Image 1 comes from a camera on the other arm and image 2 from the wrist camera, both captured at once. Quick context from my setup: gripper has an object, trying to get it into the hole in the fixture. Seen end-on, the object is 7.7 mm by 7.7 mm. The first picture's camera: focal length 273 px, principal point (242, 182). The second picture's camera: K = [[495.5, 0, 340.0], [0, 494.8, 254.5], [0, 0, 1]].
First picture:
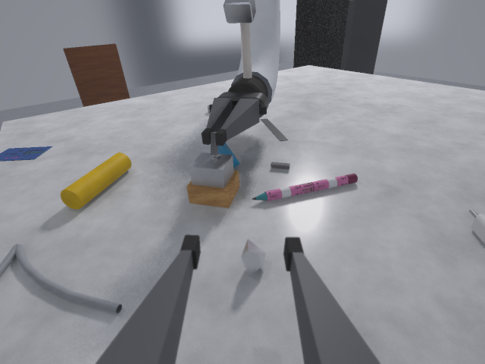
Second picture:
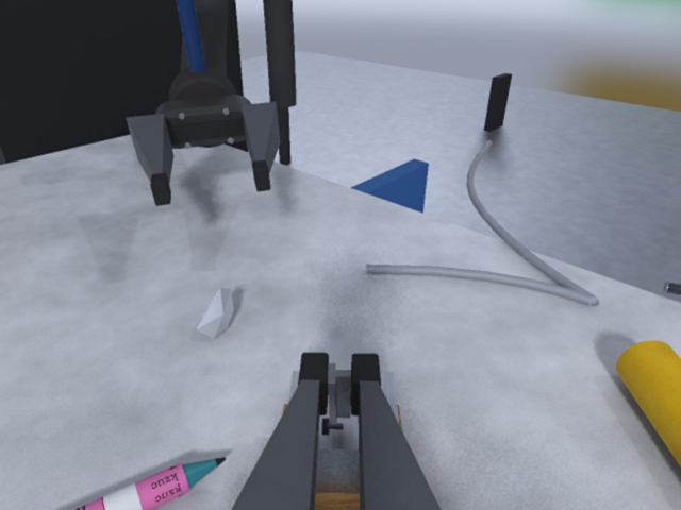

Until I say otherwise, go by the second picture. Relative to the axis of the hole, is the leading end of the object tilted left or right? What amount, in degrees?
1 degree right
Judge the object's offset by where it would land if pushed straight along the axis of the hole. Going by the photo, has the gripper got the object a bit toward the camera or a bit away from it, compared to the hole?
A bit away from the camera, 1.8 mm.
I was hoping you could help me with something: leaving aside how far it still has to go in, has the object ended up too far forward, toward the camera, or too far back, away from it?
back
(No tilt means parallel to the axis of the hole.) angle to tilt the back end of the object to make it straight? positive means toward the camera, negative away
-13°
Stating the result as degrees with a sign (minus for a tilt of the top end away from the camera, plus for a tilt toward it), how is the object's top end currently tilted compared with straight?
+13°
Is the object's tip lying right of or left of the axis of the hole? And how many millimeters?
2.8 mm right
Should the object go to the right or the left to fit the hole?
It should go to the left.
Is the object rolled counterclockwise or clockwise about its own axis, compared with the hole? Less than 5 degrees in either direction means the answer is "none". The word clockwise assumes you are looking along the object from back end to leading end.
none
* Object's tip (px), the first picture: (214, 154)
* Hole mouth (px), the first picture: (217, 157)
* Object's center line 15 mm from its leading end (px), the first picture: (214, 142)
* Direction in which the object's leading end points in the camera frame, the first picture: [-0.04, 0.94, 0.33]
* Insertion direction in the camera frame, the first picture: [0.05, 0.85, 0.53]
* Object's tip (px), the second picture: (340, 414)
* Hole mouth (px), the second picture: (332, 426)
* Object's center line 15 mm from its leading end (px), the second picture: (339, 393)
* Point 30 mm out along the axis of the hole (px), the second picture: (333, 365)
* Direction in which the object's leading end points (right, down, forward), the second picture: [0.01, 0.72, 0.70]
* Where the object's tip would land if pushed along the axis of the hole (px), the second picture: (340, 422)
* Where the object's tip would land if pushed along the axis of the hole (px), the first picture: (214, 157)
